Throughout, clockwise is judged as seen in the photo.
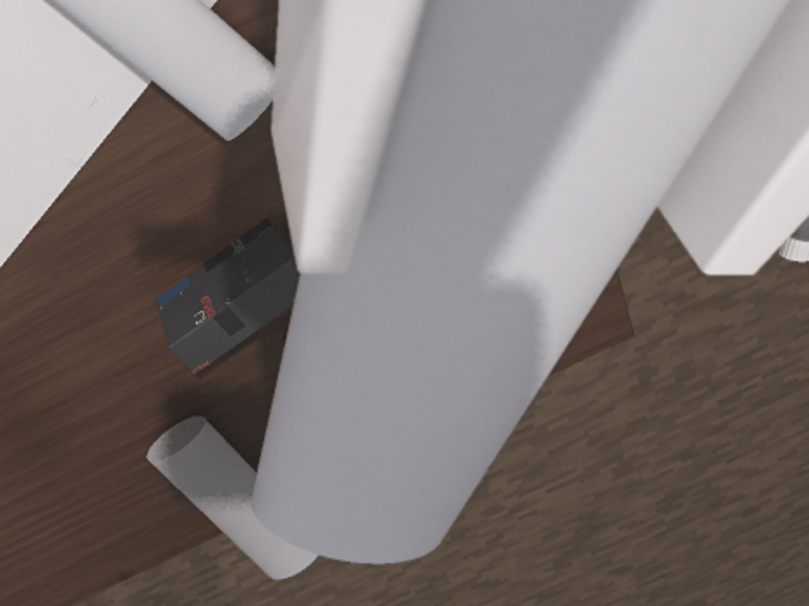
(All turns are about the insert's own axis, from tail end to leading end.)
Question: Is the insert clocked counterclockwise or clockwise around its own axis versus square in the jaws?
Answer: Clockwise
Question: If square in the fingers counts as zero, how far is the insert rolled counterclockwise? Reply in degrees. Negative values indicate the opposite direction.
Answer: -8.0
